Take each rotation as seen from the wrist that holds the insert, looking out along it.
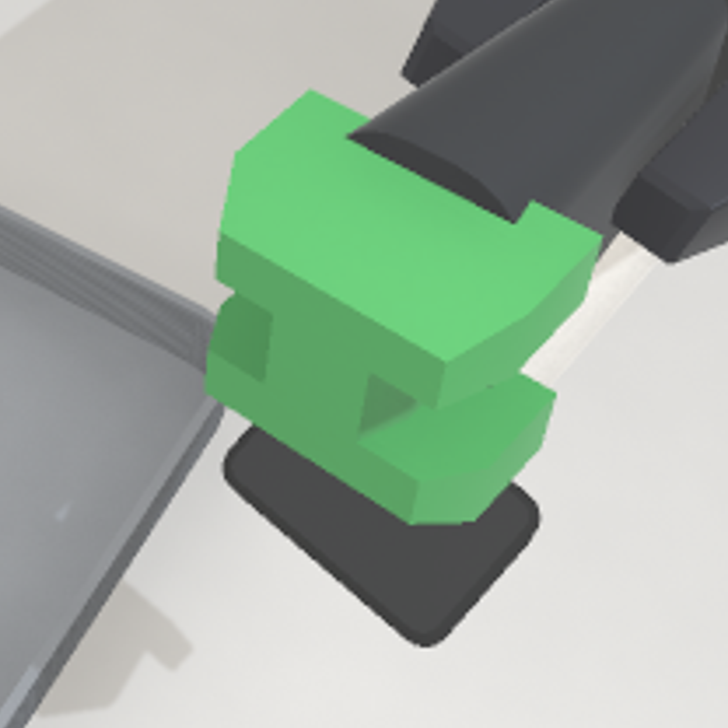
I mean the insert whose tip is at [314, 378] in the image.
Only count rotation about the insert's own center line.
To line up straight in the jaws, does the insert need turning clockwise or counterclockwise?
Counterclockwise
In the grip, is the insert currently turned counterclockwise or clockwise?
Clockwise
